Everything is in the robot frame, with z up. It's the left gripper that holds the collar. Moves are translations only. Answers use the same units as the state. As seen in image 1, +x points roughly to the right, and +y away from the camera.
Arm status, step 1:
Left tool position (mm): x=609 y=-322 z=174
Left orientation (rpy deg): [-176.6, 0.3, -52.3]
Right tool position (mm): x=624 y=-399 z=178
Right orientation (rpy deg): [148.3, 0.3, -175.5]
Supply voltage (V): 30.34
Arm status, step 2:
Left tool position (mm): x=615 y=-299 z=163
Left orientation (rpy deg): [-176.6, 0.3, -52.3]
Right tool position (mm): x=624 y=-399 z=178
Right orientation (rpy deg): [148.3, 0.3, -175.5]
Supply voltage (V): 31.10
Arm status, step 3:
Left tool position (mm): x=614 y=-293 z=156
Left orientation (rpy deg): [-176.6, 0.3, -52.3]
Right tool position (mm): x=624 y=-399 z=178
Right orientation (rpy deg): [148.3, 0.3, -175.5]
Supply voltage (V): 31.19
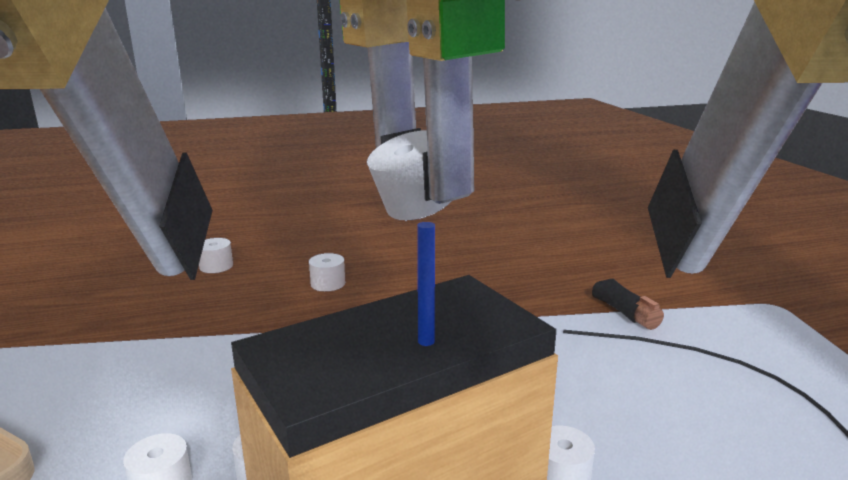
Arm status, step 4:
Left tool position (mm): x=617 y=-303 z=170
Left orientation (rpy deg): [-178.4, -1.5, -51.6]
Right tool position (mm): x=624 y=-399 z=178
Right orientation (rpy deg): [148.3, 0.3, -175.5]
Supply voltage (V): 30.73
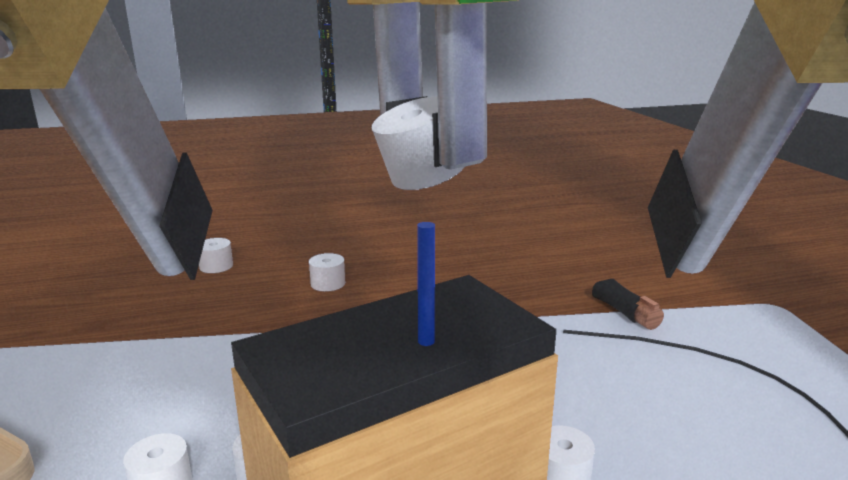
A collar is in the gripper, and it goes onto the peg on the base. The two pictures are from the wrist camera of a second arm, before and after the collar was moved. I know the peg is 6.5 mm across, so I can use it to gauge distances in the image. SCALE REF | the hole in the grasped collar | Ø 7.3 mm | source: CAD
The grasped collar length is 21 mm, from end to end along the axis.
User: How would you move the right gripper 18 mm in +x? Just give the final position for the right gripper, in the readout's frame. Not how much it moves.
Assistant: x=642 y=-399 z=178
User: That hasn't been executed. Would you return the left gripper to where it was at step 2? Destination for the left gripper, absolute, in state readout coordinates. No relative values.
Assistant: x=615 y=-299 z=163
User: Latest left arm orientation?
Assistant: [-178.4, -1.5, -51.6]
